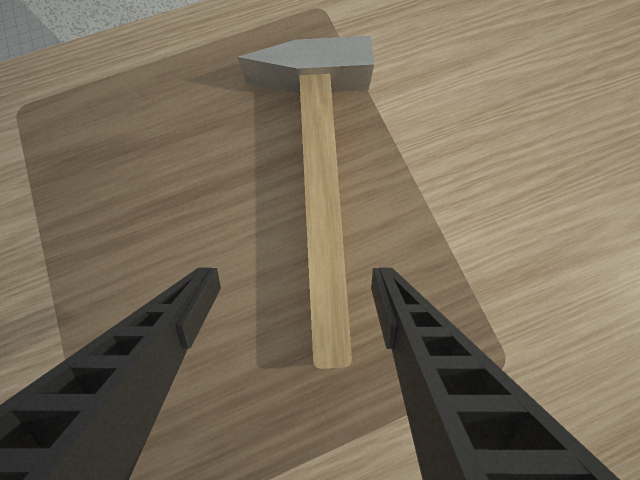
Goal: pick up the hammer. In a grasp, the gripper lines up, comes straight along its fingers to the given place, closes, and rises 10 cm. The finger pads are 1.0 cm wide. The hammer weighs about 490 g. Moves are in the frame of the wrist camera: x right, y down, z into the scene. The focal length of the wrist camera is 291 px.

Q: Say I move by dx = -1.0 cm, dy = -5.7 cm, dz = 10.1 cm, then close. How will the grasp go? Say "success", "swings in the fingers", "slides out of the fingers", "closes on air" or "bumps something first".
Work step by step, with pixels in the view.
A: Open fingertips: (252, 183) and (333, 182)
Their height above the table: 0.9 cm
Way in: a finger hits the hammer at (339, 197).
Answer: bumps something first
